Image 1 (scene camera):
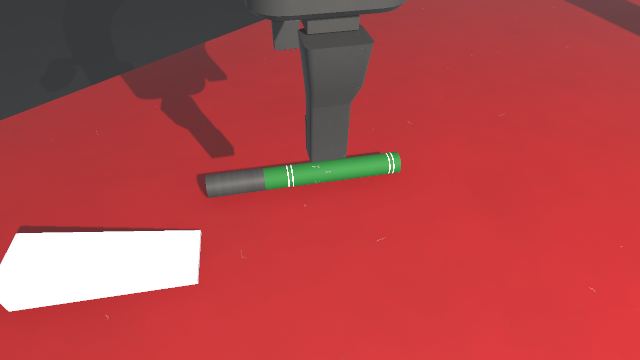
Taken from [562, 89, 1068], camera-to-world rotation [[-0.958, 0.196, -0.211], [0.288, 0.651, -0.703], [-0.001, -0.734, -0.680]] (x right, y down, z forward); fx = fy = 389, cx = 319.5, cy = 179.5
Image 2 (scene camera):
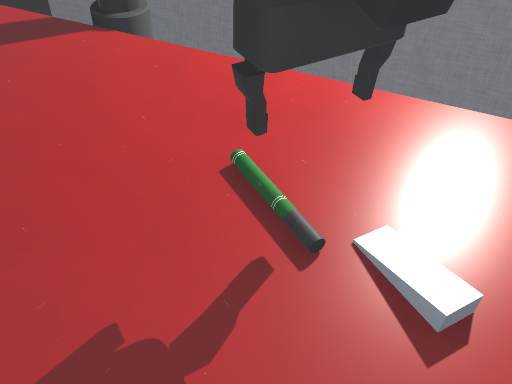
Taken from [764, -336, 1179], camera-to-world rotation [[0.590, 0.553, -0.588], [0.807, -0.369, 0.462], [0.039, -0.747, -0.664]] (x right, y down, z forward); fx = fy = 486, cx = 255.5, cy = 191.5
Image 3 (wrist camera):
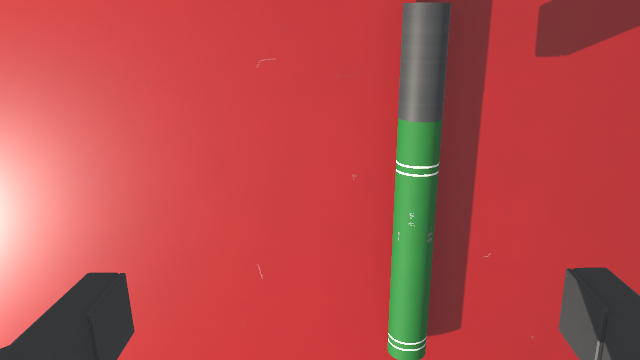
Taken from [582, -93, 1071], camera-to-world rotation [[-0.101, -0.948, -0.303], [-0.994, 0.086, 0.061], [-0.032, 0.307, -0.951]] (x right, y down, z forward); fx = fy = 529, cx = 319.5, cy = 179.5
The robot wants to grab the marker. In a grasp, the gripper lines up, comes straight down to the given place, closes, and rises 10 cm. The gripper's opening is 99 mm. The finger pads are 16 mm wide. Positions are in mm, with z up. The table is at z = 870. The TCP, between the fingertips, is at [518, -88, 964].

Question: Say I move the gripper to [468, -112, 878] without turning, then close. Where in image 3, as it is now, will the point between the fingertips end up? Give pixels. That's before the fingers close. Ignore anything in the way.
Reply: [409, 294]

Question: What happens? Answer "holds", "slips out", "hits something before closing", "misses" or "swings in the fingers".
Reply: holds
